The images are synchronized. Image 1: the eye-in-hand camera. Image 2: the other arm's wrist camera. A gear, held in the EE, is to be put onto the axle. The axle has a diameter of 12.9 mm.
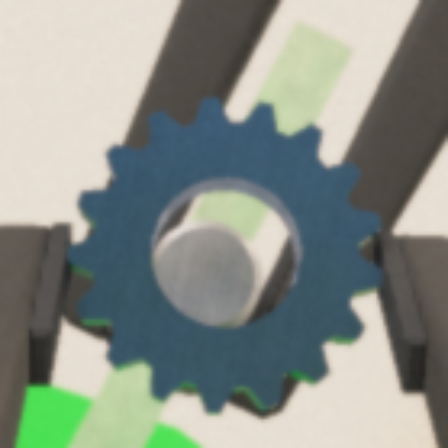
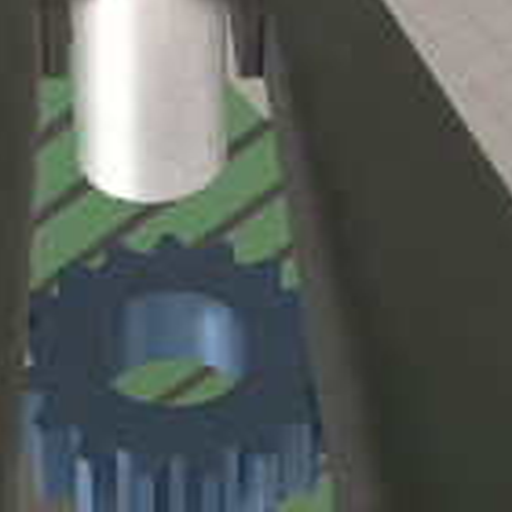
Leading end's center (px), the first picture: (223, 261)
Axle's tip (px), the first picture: (205, 276)
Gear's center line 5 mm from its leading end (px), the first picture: (225, 255)
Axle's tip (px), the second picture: (151, 160)
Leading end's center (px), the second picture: (172, 346)
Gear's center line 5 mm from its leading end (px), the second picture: (173, 389)
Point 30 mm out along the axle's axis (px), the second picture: (156, 425)
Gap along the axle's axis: 21 mm
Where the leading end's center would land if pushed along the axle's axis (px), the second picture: (170, 159)
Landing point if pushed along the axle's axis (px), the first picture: (218, 283)
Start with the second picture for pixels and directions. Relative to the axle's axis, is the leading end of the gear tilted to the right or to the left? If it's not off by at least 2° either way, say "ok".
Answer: ok
